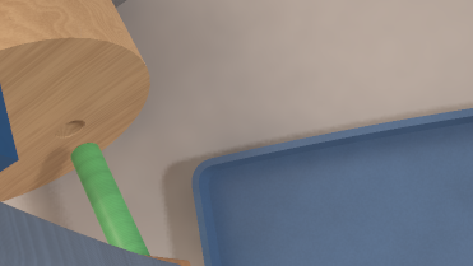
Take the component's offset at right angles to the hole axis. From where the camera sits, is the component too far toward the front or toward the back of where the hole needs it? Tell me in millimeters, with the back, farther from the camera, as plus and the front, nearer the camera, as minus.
-4 mm
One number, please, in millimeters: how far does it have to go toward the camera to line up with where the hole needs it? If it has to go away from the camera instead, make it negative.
-4 mm
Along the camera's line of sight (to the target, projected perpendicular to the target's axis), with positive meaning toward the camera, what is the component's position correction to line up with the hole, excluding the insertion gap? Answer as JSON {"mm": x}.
{"mm": -4}
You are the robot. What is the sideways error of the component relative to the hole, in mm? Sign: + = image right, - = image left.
+1 mm
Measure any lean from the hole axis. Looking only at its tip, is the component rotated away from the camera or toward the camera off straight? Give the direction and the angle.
Away from the camera, 10°
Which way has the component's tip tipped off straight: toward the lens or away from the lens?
Away from the lens, by 10°.
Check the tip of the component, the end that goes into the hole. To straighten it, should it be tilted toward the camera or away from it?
Toward the camera
